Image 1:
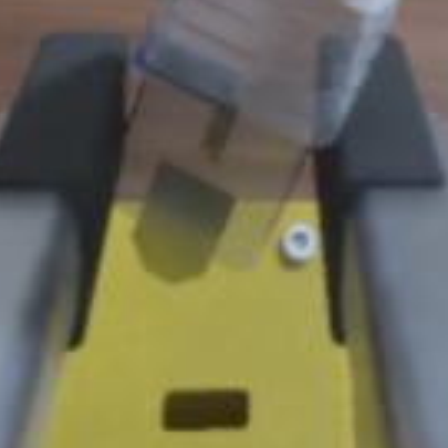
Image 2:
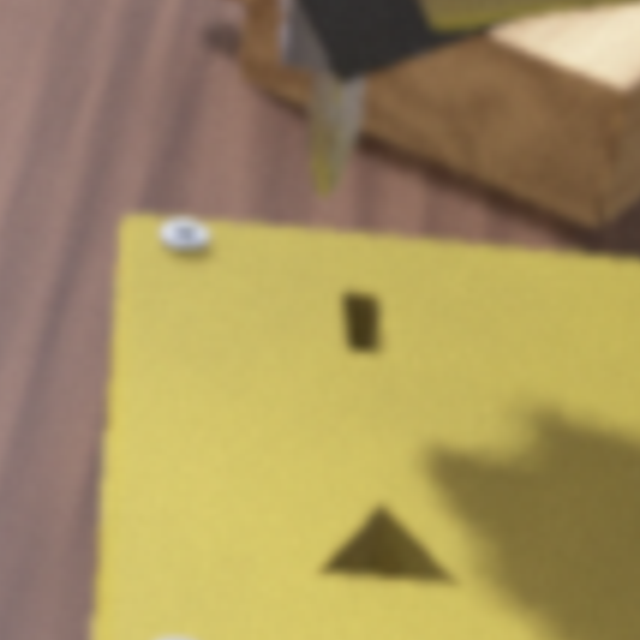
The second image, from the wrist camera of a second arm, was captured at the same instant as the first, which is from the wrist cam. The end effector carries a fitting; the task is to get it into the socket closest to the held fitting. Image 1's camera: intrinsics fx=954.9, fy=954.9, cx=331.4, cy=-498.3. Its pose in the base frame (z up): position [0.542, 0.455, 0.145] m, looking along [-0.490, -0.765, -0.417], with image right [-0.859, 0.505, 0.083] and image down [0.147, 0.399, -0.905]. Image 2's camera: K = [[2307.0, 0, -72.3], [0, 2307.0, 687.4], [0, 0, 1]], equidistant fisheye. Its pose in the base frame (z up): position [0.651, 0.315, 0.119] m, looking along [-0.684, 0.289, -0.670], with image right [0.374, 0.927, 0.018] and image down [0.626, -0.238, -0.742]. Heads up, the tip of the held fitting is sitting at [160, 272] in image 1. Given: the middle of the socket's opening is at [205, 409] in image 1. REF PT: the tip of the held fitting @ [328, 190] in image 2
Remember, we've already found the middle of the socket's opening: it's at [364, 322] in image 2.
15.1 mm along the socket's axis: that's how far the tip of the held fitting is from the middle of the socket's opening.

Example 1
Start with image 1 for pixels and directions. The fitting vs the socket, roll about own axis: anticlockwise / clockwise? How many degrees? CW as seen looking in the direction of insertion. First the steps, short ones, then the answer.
Across its tip, its midline runs from [145, 264] to [175, 281]
Matched to the socket, that would run from [143, 270] to [177, 274]
So it's rolled about 19° clockwise
=> clockwise, 19°

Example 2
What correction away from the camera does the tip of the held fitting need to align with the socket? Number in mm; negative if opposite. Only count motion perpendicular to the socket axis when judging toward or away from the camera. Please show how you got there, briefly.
Image 1: tip at [160, 272], socket at [205, 409]
Image 2: tip at [328, 190], socket at [364, 322]
Let g be the gap along the axis, d the offset away from image 1's camera, and s the offset to the right in image 1
s ≈ -5.1 mm
In image 1 it looks 10.2 mm out along the axis: 0.37 g + 0.93 d + 0.05 s = 10.2
In image 2 it looks 9.6 mm out along the axis: 0.85 g - 0.1 d + 0.52 s = 9.6
Solving: g = 15.0 mm, d = 5.3 mm
=> -5.3

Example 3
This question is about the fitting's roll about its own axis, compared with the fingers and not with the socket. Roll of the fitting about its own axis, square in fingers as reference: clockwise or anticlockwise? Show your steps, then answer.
Across its tip, its midline runs from [145, 264] to [175, 281]
Square in the fingers, that would run from [143, 270] to [177, 274]
So it's rolled about 19° clockwise
=> clockwise

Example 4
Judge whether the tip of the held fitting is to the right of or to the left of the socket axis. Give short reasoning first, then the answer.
Tip at [160, 272], socket at [205, 409]
Gap along the axis ≈ 15.1 mm
Pushed straight in, it lands at [159, 351]
Its miss has a component of 48.2 px to the left
Scale that way ≈ 9.52 px/mm
Offset = 48.2 / 9.52 = 5.1 mm
=> left

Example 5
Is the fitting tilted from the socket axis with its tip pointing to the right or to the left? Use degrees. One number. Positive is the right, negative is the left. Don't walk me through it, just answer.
-13

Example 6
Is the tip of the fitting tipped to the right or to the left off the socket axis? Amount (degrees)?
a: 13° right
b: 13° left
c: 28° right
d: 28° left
b

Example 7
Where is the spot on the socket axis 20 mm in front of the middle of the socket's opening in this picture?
[211, 303]

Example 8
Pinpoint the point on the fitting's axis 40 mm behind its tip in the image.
[267, 10]

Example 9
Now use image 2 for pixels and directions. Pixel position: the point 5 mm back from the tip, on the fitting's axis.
[334, 128]

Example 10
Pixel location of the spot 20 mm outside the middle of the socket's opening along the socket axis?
[395, 108]

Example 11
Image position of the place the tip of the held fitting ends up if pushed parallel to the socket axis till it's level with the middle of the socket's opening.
[306, 352]
